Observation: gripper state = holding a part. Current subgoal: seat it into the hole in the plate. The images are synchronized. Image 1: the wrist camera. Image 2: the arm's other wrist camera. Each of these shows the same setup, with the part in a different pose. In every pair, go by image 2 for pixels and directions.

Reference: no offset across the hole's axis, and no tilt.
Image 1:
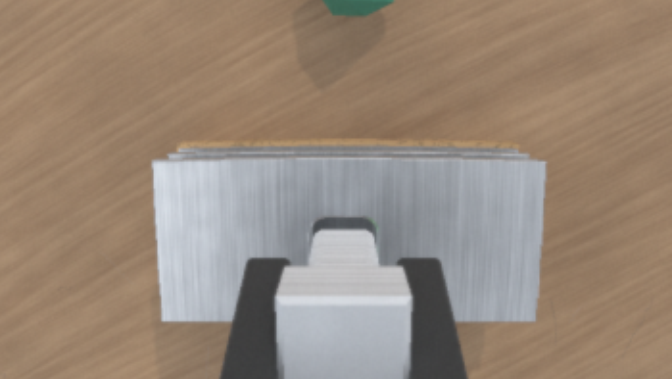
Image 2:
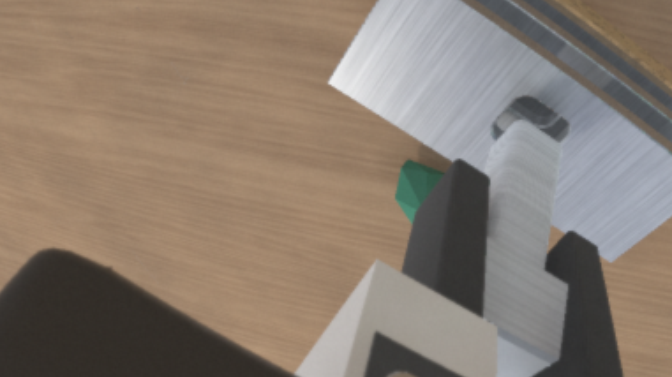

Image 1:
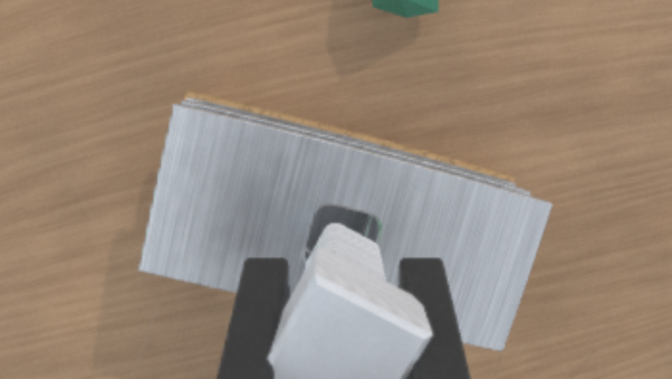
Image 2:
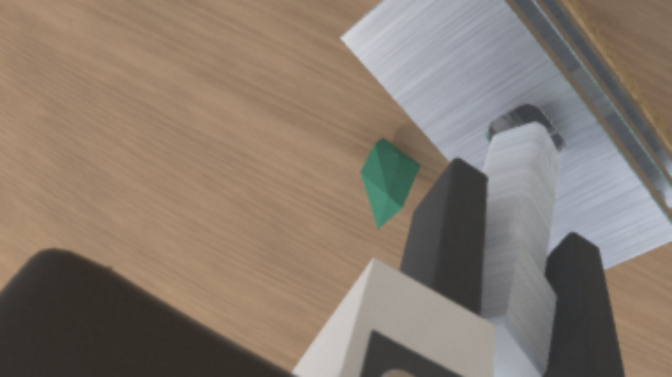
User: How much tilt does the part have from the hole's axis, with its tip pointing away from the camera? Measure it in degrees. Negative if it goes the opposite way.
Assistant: -3.4
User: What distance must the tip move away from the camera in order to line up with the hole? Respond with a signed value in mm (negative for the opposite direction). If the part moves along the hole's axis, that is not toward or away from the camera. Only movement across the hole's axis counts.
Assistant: 1.9
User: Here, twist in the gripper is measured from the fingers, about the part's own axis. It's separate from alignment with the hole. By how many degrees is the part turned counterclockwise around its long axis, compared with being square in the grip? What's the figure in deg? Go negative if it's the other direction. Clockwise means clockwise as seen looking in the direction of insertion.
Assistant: -28.6
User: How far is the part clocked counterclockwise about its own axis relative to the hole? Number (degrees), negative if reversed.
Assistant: -13.4
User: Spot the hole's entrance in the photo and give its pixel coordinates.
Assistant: (525, 139)
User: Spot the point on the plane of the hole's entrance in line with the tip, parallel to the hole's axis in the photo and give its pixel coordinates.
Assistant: (532, 135)

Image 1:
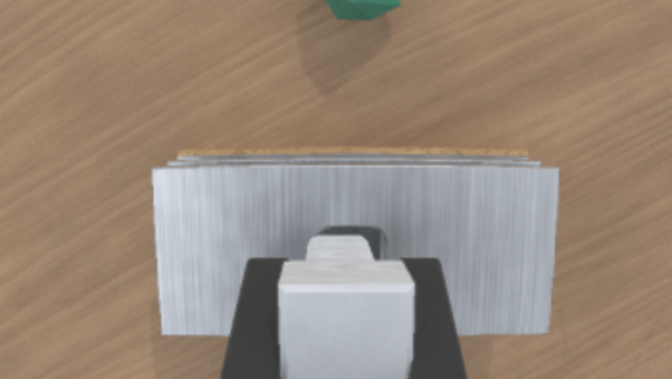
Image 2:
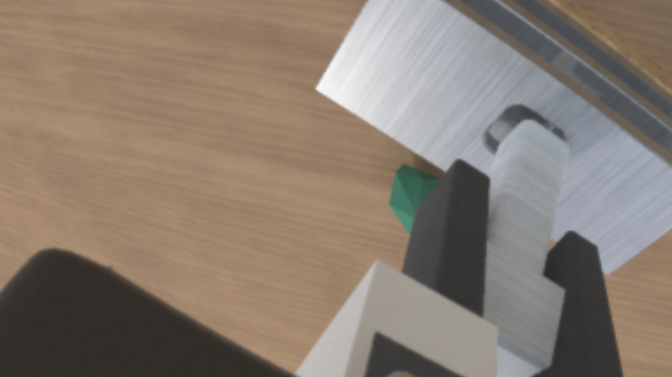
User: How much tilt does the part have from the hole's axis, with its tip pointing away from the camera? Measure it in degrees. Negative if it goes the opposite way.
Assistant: -1.3
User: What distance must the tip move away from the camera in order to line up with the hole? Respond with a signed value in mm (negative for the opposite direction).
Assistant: -0.7
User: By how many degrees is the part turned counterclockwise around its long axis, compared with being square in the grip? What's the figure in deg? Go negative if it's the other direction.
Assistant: 0.0
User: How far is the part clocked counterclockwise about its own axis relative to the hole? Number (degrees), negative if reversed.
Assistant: 0.0
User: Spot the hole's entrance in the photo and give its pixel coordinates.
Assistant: (523, 139)
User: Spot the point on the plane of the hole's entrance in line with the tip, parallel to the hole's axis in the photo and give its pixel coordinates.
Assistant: (534, 145)

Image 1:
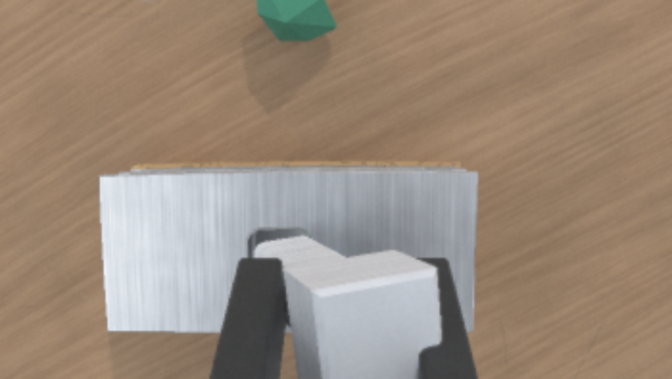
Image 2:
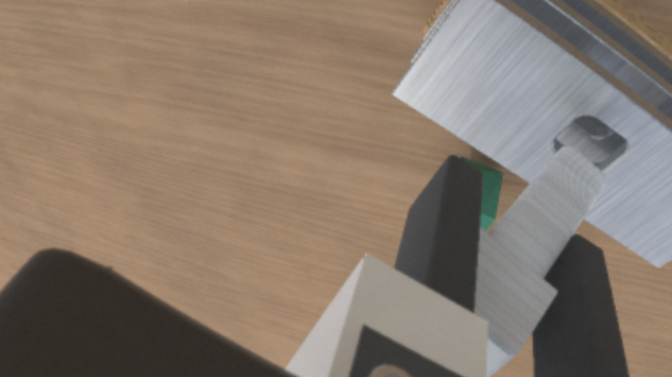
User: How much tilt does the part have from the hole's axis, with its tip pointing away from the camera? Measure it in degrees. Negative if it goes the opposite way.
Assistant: 10.1
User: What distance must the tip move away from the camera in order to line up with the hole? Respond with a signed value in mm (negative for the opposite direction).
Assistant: 0.9
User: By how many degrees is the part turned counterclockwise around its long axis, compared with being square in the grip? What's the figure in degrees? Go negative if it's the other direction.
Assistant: 6.3
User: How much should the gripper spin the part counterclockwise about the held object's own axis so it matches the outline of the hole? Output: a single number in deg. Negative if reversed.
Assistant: -6.4
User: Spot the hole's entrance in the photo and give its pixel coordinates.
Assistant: (589, 146)
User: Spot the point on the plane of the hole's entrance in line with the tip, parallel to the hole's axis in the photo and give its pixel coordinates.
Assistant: (579, 142)
